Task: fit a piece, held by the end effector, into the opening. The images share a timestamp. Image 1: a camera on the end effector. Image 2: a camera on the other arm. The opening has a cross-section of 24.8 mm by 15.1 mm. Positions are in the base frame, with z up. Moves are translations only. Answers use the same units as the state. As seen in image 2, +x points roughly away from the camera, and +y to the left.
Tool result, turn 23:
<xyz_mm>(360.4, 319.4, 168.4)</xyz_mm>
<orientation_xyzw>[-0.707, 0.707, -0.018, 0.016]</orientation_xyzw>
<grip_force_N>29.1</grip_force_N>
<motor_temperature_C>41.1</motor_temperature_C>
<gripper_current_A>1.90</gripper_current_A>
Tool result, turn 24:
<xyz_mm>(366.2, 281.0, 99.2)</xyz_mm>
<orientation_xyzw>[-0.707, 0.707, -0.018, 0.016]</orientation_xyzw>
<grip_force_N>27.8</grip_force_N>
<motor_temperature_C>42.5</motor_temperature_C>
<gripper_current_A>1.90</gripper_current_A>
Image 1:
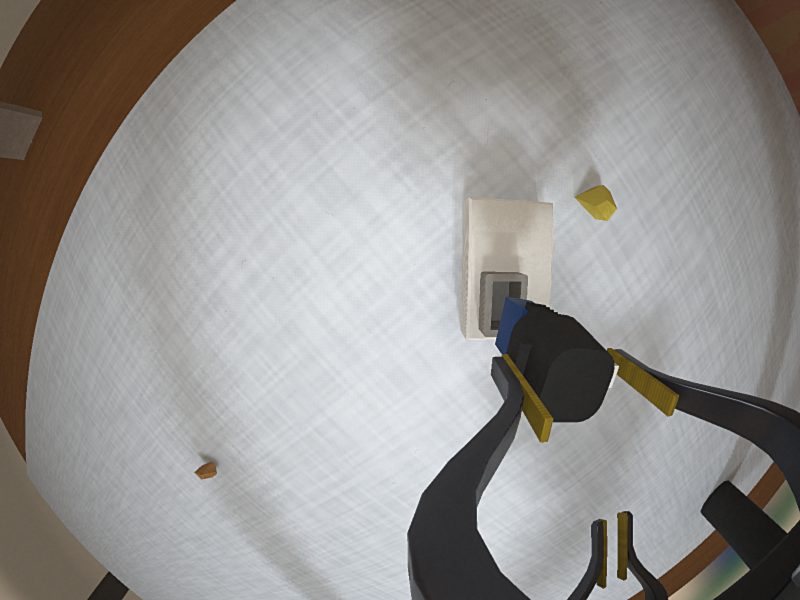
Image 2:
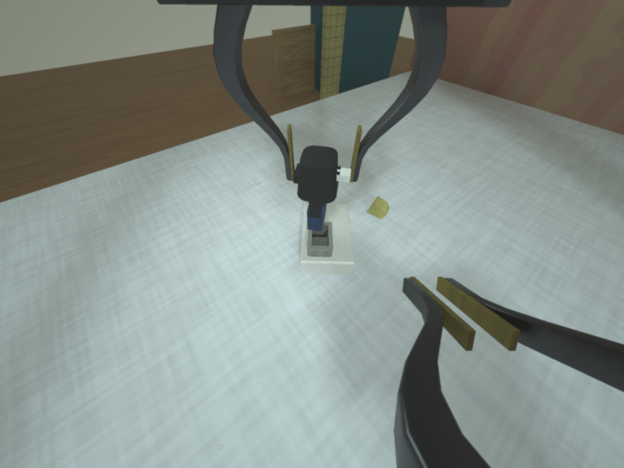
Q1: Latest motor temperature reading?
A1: 42.5 C
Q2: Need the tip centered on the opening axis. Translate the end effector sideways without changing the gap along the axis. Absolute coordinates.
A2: (368.9, 277.4, 99.2)
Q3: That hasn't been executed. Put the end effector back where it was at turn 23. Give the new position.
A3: (360.4, 319.4, 168.4)
